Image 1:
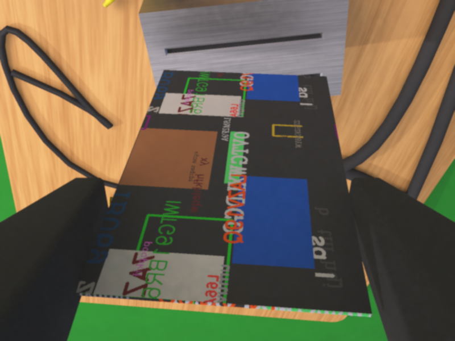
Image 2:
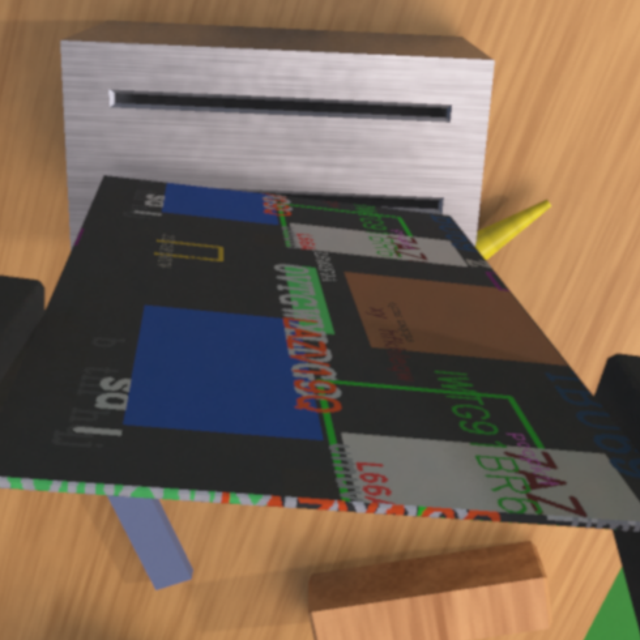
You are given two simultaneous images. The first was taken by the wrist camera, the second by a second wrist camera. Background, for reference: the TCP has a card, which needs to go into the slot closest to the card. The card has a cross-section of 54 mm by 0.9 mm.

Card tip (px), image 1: (244, 73)
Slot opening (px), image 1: (244, 44)
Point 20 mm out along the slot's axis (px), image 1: (247, 71)
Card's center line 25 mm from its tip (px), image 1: (239, 116)
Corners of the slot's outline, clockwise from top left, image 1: (168, 49), (320, 34), (320, 38), (169, 54)
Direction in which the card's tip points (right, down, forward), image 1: [0.08, -0.66, 0.75]
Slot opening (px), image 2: (278, 198)
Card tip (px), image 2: (281, 198)
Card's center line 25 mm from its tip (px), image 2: (293, 248)
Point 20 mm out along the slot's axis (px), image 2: (273, 233)
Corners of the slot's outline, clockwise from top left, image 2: (120, 187), (435, 200), (435, 210), (120, 197)
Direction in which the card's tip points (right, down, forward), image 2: [-0.11, -0.36, 0.93]
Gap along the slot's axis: 14 mm
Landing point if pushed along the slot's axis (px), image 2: (284, 176)
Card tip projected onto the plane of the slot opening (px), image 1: (242, 54)

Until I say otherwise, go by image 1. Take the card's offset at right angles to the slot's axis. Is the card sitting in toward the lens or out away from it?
out

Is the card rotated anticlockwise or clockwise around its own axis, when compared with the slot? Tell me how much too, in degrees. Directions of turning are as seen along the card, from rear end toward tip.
6° clockwise

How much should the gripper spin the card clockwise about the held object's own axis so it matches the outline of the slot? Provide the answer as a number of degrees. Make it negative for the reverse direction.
-6

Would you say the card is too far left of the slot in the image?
Yes

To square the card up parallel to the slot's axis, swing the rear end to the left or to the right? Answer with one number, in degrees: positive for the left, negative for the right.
-6

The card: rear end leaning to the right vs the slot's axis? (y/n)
No
